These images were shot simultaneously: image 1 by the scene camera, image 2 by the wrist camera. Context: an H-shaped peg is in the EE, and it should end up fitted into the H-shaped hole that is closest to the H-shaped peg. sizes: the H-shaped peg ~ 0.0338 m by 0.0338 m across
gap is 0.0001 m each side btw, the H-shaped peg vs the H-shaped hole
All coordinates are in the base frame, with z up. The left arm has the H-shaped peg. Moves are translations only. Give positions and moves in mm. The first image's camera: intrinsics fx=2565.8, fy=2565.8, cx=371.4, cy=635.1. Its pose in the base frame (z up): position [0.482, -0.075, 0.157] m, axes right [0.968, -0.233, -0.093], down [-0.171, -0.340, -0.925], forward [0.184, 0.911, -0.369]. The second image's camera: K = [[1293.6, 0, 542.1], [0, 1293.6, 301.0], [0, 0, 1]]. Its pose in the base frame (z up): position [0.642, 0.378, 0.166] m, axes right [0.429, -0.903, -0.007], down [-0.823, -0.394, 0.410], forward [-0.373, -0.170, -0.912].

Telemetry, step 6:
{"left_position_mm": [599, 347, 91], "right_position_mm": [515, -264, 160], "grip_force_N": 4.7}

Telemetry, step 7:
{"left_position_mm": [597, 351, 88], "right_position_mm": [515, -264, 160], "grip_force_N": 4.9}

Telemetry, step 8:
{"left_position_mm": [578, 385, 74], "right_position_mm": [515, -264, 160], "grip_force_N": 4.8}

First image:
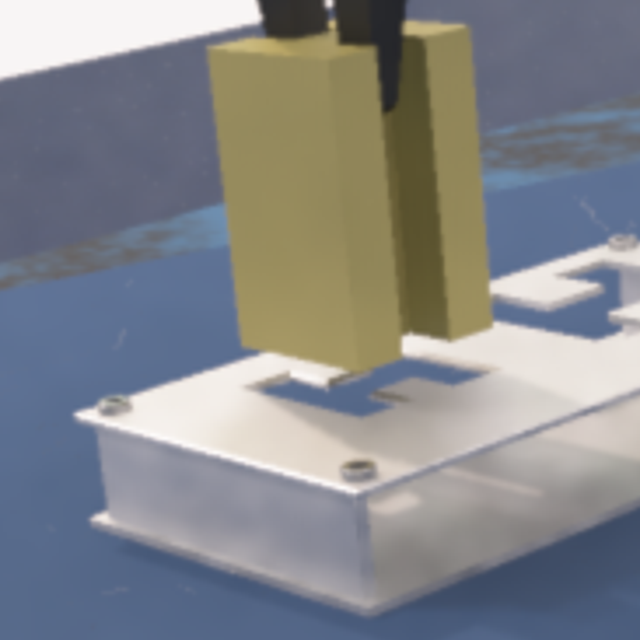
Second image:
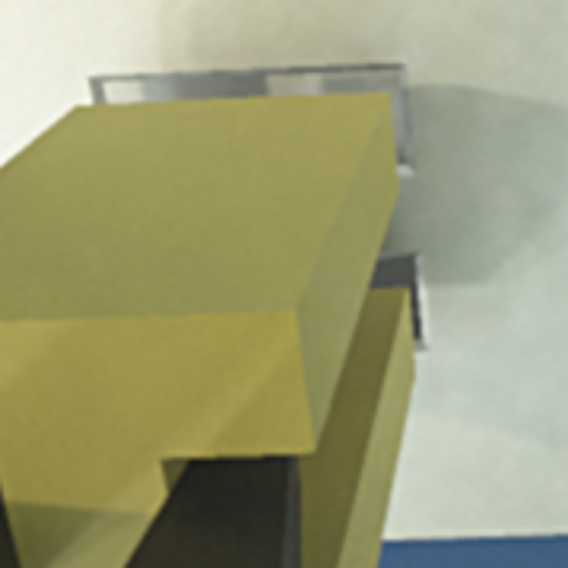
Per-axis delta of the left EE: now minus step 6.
[-21, 38, -17]

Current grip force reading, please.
4.8 N
